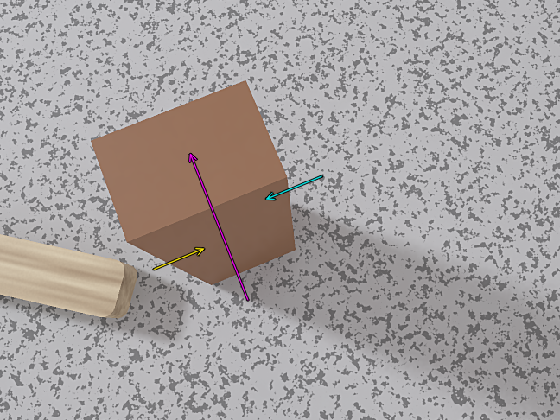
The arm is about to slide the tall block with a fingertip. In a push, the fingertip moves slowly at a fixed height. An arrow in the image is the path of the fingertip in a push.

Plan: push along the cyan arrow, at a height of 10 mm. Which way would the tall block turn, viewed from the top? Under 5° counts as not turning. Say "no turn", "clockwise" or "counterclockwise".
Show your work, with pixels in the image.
The push goes from [321, 176] to [266, 198].
In the image, it goes mostly left.
The center of mass is at [223, 211]. Projected to the push's height, it's at [239, 235].
The push's line passes above the center of mass.
Pushing left, above the center of mass, turns it counterclockwise.
Answer: counterclockwise
